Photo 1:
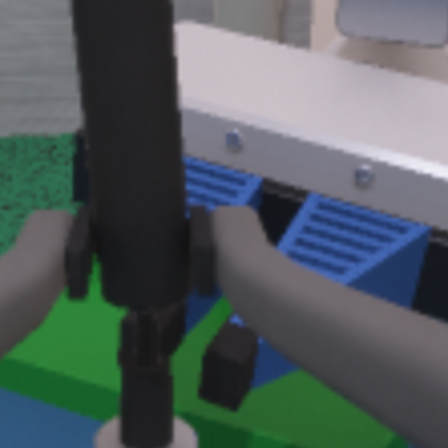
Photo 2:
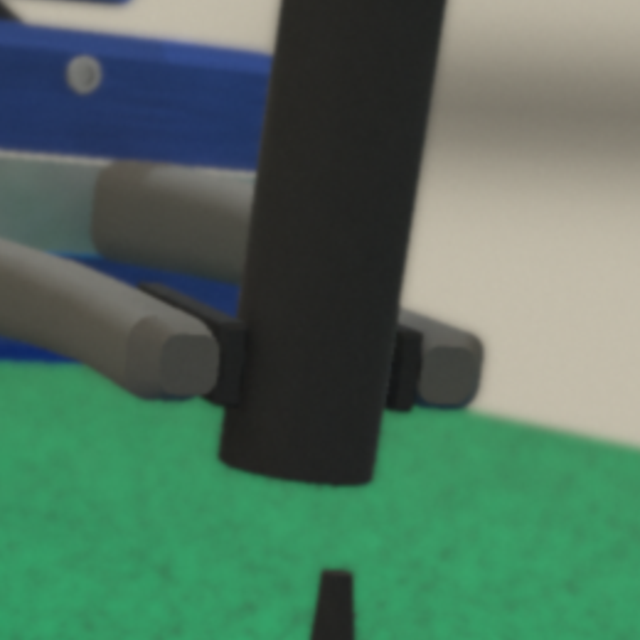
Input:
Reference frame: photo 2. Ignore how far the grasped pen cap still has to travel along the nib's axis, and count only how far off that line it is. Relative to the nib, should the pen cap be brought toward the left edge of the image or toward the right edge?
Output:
It should be brought toward the right edge.

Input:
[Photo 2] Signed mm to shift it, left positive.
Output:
-4.0 mm

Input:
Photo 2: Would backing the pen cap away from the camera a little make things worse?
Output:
Yes

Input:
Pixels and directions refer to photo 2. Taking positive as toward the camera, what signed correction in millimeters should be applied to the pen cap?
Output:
+7.9 mm

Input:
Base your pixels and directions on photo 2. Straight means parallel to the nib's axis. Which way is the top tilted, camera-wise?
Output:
Away from the camera.

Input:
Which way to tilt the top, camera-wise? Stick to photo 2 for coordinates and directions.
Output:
Toward the camera.

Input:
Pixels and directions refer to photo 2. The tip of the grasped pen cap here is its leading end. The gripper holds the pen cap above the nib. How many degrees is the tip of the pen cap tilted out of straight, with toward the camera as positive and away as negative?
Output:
+2°

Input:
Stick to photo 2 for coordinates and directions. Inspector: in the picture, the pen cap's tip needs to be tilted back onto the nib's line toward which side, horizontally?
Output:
Right

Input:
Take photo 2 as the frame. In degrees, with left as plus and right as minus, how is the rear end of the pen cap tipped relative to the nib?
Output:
-5°

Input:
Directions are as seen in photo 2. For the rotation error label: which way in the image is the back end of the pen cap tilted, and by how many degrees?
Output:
Right, 5°
